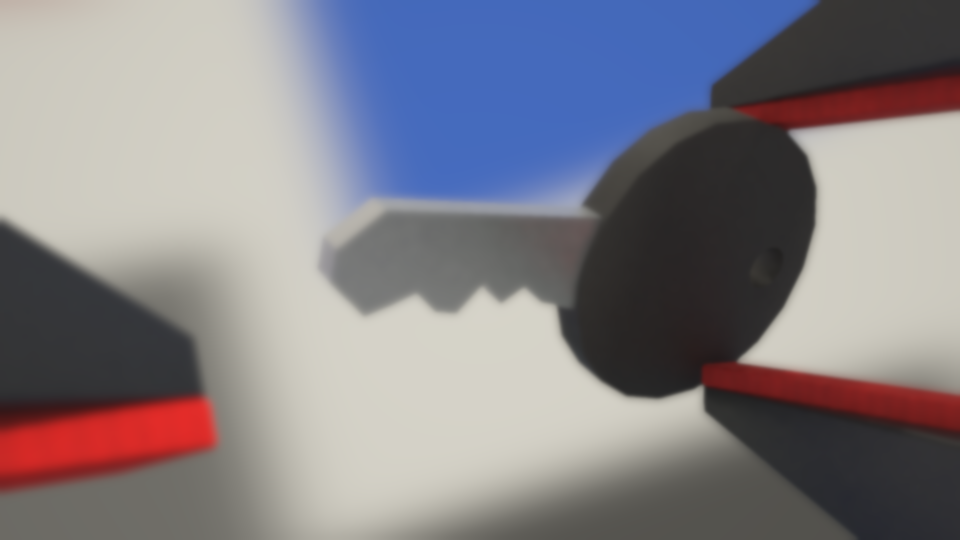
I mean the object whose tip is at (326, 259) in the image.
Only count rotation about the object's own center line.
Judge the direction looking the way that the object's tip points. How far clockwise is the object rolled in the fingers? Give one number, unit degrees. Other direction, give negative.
-23

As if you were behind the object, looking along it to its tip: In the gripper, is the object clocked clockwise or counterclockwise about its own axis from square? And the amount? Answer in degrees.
23 deg counterclockwise

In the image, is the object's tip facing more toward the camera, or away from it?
Toward

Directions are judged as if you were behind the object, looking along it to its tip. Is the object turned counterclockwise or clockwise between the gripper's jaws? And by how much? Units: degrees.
23 deg counterclockwise

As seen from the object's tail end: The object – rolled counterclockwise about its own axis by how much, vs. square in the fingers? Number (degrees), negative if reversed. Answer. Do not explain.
23
